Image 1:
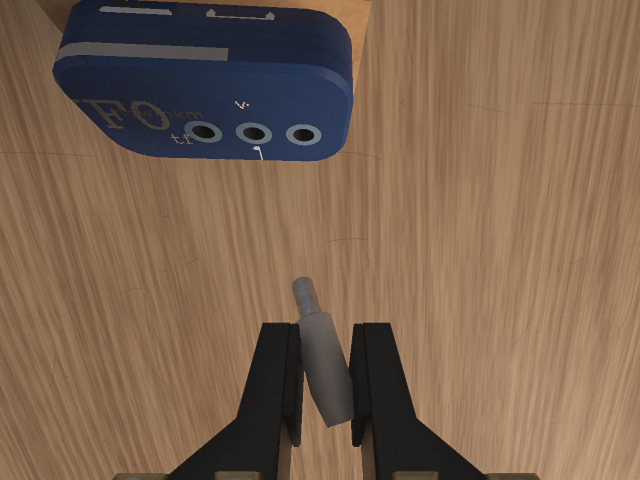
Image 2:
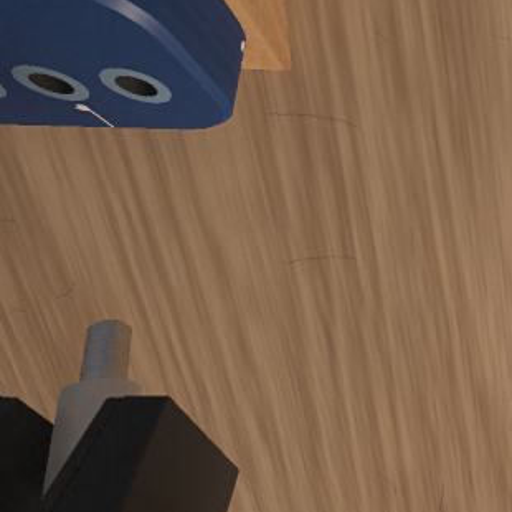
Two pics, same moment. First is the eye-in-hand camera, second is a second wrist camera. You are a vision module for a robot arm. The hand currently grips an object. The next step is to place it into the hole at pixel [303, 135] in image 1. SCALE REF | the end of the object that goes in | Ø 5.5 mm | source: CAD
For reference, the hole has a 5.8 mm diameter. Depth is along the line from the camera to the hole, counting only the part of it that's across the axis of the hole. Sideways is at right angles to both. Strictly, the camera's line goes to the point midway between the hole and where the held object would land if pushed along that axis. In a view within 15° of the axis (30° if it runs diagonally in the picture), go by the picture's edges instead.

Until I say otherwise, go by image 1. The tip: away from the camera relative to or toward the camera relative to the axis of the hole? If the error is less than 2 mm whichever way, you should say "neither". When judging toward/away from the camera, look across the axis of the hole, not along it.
Away

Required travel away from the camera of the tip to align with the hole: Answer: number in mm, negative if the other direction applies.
-6.5

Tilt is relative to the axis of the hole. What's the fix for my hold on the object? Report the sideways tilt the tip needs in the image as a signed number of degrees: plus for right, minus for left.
16°

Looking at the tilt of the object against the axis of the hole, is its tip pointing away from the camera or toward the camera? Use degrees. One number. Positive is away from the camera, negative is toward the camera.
16

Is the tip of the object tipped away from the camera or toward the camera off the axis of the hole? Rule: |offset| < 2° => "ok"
Away
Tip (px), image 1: (301, 280)
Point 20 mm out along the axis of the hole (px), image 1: (302, 203)
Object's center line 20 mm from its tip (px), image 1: (323, 357)
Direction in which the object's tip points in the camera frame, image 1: [-0.29, -0.82, 0.49]
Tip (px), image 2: (110, 325)
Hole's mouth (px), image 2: (136, 86)
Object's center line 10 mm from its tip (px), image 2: (103, 385)
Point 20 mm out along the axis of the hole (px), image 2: (108, 198)
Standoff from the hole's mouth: 38.7 mm
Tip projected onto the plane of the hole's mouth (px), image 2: (161, 108)
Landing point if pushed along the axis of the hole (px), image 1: (303, 148)

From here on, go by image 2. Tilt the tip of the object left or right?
Right

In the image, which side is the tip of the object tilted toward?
Left
